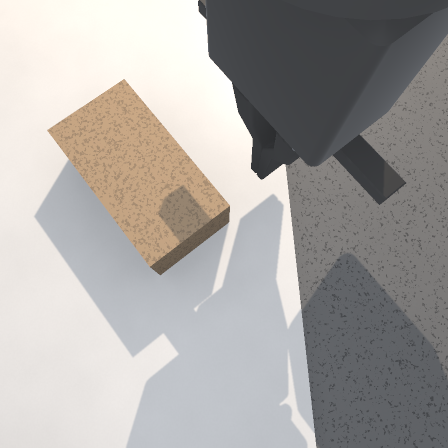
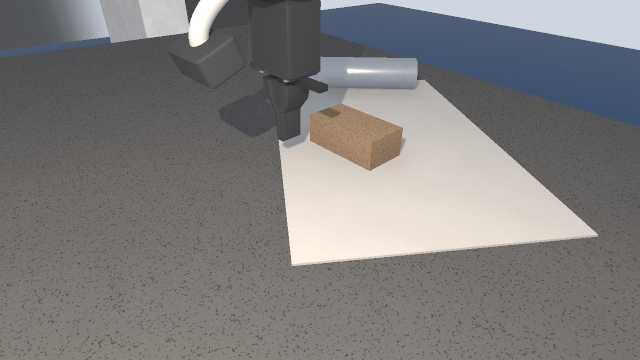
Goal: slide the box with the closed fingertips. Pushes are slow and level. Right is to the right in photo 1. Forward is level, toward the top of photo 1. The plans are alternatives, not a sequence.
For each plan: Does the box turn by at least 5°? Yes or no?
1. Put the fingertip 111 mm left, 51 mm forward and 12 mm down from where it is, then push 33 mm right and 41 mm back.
No
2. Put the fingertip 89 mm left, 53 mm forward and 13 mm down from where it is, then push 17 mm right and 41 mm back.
No
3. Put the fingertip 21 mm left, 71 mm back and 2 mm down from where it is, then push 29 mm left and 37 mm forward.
No
